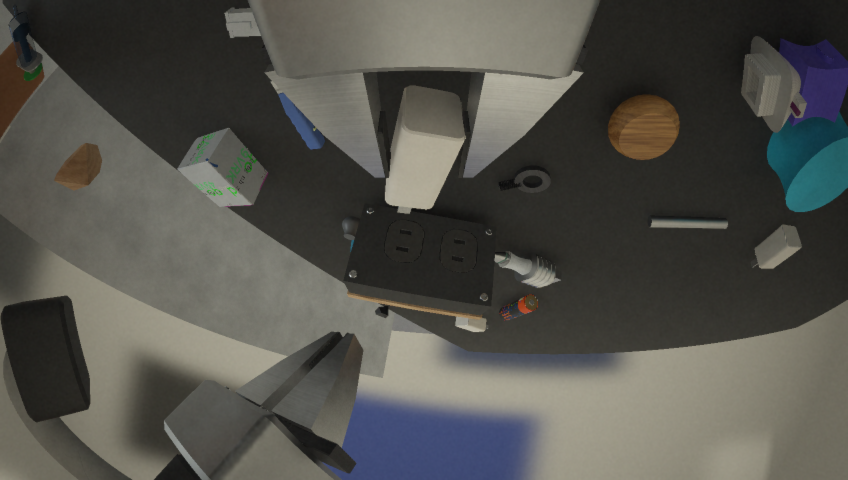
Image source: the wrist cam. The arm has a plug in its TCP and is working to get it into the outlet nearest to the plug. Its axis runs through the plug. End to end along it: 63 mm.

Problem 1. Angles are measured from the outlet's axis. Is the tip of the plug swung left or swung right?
It's swung left.

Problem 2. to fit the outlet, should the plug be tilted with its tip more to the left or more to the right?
right

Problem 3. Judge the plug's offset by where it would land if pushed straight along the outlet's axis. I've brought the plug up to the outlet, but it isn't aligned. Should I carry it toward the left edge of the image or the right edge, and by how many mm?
The right edge, 1.7 mm

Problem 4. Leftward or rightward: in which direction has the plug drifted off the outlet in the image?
Leftward

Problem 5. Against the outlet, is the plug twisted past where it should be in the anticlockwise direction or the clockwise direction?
anticlockwise

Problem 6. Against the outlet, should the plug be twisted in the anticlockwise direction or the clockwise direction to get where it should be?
clockwise

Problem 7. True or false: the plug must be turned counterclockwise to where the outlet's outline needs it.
False

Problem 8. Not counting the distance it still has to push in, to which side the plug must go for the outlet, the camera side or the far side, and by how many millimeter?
To the far side, 1.5 mm.
